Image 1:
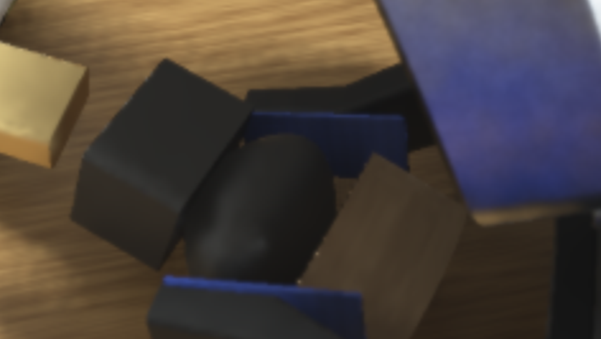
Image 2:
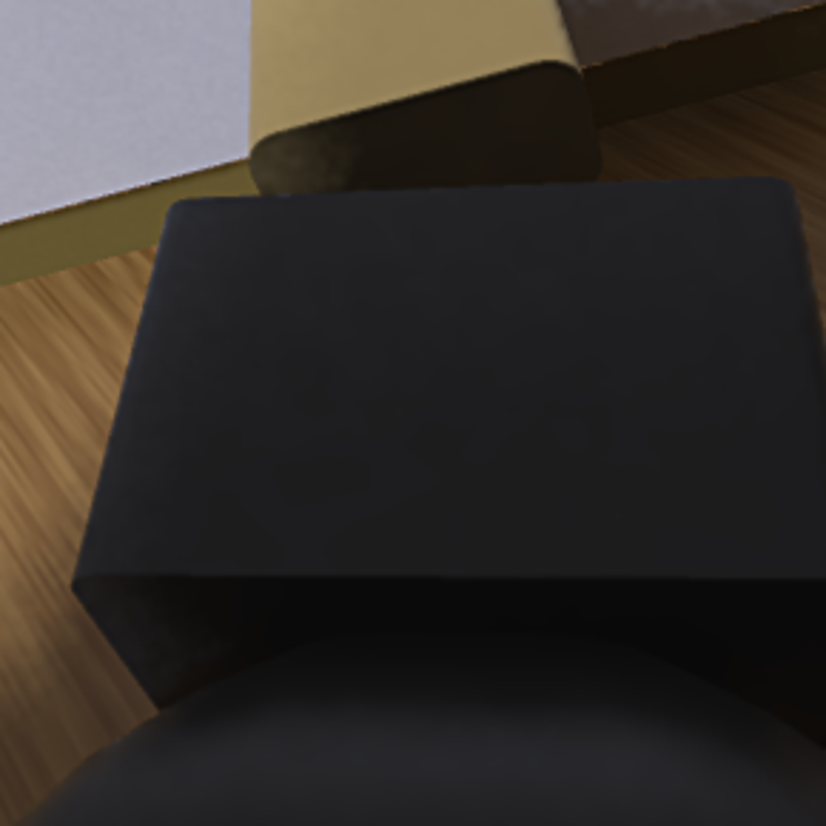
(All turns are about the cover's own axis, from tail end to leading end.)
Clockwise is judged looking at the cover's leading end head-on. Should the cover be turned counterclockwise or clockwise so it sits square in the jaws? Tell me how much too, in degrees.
Counterclockwise, 7°
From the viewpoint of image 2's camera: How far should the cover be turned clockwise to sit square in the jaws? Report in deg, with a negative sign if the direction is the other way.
7
